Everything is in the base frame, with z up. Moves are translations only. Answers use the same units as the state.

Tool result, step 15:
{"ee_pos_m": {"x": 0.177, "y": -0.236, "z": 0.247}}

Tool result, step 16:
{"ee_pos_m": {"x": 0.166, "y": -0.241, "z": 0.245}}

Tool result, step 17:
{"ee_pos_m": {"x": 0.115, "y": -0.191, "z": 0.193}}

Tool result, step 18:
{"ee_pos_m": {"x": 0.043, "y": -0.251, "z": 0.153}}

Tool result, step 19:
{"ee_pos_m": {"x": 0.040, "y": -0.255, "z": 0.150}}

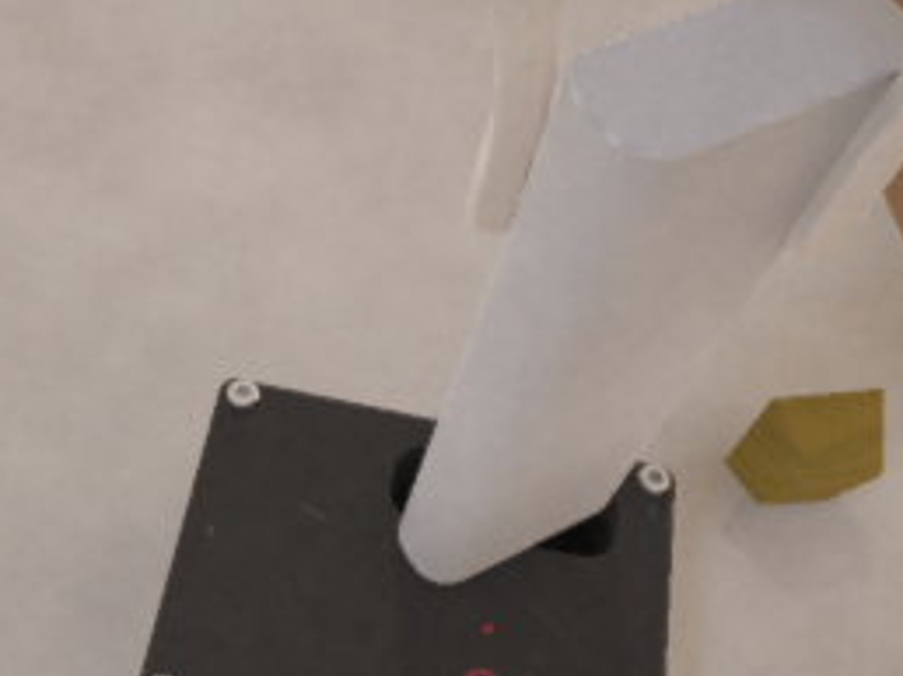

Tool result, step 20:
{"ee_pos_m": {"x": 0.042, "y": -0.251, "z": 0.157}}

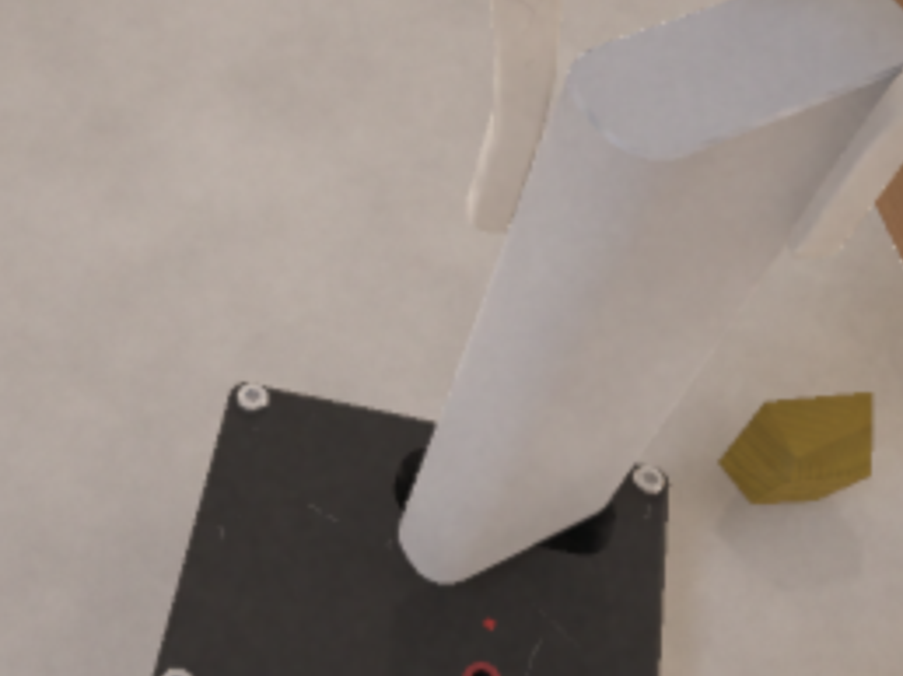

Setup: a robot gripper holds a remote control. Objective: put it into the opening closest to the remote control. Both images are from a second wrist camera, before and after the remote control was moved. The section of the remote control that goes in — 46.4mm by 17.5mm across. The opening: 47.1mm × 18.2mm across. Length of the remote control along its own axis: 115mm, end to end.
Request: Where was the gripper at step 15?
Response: {"x": 0.177, "y": -0.236, "z": 0.247}
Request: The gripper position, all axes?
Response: {"x": 0.042, "y": -0.251, "z": 0.157}
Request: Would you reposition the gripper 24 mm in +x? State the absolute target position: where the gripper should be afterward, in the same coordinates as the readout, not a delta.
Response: {"x": 0.066, "y": -0.251, "z": 0.157}
